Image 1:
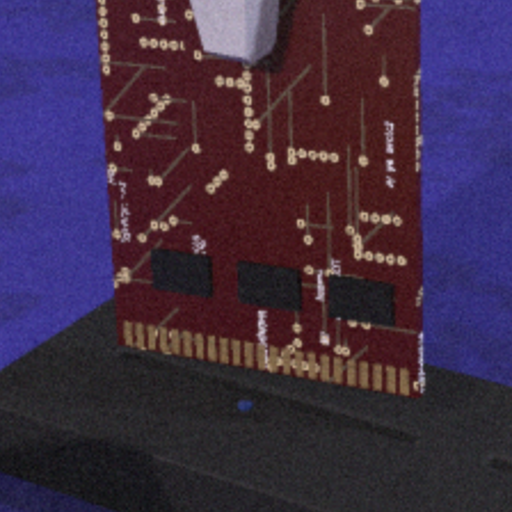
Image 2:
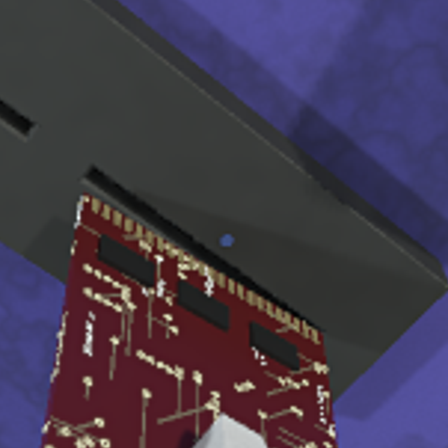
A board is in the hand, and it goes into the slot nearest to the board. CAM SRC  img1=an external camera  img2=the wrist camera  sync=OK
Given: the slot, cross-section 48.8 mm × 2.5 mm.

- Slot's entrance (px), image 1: (263, 392)
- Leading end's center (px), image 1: (264, 369)
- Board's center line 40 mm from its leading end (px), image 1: (254, 84)
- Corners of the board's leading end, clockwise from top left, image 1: (120, 346), (126, 342), (420, 395), (415, 399)
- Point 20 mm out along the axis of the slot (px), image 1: (259, 262)
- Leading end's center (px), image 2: (208, 270)
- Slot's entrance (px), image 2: (209, 260)
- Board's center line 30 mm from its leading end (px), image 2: (209, 388)
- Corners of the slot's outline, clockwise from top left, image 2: (93, 168), (322, 332), (313, 342), (84, 179)
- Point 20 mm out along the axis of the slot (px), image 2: (211, 318)
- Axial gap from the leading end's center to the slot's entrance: 3.5 mm
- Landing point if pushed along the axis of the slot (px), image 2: (208, 260)
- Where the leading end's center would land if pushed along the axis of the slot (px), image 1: (265, 392)

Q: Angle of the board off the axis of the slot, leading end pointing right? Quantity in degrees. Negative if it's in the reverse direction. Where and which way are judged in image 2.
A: 0.4

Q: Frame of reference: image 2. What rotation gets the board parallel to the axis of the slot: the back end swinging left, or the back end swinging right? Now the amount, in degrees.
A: Right, 0.4°

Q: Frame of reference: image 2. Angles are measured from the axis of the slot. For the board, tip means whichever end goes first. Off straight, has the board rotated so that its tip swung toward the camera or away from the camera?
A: Toward the camera

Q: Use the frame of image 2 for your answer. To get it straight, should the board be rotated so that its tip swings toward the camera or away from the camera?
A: Away from the camera

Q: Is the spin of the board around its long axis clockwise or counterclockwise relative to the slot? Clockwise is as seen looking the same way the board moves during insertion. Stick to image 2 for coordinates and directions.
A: Counterclockwise

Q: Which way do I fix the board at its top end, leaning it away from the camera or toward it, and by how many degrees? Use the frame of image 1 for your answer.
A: Toward the camera, 7.6°

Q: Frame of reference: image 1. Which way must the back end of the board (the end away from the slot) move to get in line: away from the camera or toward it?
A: Toward it
